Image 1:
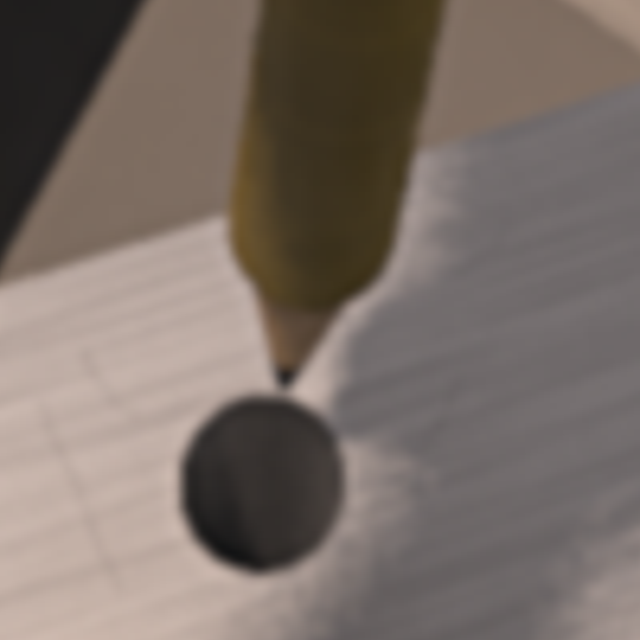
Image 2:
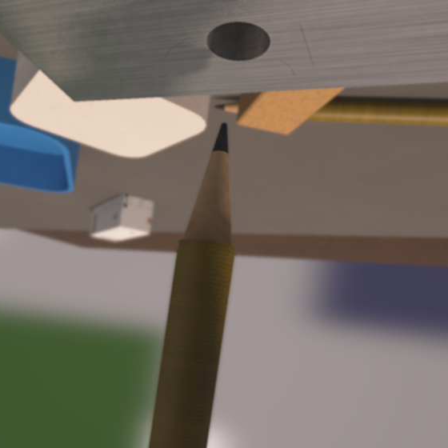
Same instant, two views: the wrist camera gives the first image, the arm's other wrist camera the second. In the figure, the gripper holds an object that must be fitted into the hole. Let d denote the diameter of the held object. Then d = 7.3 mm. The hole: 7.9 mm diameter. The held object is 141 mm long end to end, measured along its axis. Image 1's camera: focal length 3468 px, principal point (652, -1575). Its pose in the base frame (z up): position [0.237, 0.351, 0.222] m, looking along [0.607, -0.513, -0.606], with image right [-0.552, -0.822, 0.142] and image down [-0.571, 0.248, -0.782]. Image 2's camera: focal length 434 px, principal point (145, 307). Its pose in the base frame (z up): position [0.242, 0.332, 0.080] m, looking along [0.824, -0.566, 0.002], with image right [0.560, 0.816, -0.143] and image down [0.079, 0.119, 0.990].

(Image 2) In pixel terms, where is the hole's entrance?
(238, 42)

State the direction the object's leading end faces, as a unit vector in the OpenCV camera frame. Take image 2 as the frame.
[0.14, -0.99, 0.00]

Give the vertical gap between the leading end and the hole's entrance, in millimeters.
10.3

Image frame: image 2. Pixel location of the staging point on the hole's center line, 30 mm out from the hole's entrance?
(203, 279)

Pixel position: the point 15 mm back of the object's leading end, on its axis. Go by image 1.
(312, 227)

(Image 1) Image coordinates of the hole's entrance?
(262, 482)

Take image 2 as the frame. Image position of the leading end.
(224, 123)

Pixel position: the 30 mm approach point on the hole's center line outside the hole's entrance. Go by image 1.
(316, 176)

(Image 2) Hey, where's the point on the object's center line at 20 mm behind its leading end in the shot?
(201, 281)

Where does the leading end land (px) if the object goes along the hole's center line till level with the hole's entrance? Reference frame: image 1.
(267, 479)

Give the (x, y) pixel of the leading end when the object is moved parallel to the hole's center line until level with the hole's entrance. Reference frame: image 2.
(236, 43)

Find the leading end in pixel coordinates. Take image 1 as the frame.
(284, 383)
